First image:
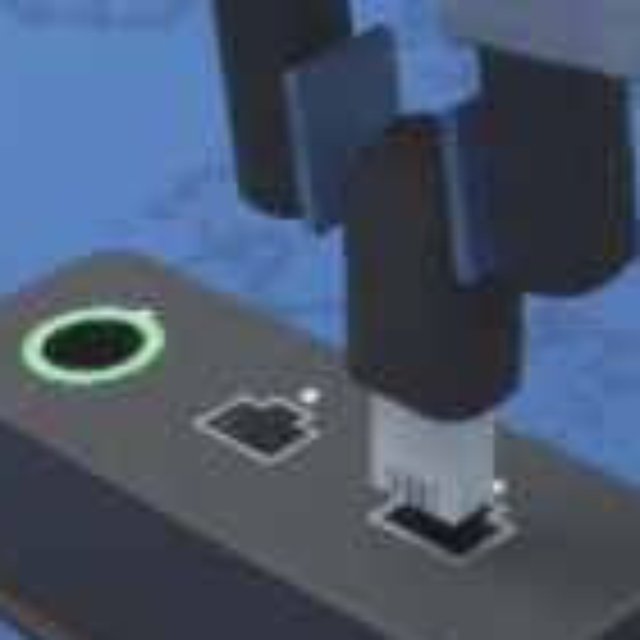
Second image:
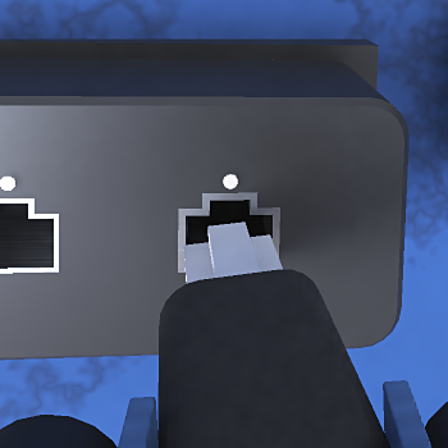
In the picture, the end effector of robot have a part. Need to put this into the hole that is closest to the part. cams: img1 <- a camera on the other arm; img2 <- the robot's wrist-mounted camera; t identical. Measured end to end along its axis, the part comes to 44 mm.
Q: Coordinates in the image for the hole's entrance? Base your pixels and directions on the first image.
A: (441, 523)
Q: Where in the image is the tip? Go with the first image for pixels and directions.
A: (432, 491)
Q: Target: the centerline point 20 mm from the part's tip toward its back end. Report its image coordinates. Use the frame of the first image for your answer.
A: (433, 338)
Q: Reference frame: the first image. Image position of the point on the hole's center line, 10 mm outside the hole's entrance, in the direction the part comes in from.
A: (436, 447)
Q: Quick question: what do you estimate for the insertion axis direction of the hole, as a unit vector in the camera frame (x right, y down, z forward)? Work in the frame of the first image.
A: [0.02, 0.87, 0.50]
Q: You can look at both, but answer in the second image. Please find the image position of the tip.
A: (228, 262)
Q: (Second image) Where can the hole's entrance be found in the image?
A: (229, 240)
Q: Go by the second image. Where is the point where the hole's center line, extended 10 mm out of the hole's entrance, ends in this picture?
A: (231, 277)
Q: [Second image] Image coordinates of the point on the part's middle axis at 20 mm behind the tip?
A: (248, 359)
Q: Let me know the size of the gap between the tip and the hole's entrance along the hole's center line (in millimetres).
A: 4.6
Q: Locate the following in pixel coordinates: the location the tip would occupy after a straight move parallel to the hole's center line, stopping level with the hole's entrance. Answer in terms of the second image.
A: (227, 246)
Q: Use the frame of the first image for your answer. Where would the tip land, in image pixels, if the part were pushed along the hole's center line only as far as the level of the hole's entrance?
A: (434, 526)
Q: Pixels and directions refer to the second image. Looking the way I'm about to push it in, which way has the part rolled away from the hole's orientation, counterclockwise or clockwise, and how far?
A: Counterclockwise, 4°.
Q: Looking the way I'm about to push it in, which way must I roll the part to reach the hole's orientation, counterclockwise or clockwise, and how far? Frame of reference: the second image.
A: Clockwise, 4°.
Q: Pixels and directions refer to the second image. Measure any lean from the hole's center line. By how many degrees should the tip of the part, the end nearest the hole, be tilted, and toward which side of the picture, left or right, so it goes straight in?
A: 4° to the right
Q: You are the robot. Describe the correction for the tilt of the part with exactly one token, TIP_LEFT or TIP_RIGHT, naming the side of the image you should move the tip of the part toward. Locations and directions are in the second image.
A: TIP_RIGHT
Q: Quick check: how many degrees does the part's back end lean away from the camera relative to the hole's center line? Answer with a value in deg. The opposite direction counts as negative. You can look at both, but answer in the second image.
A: 0
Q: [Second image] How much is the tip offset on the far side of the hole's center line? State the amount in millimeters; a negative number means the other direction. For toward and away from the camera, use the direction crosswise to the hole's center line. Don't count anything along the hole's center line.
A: 0.9
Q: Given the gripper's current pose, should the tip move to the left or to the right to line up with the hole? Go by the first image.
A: Right
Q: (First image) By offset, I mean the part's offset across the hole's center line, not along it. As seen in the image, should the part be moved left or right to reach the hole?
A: Right
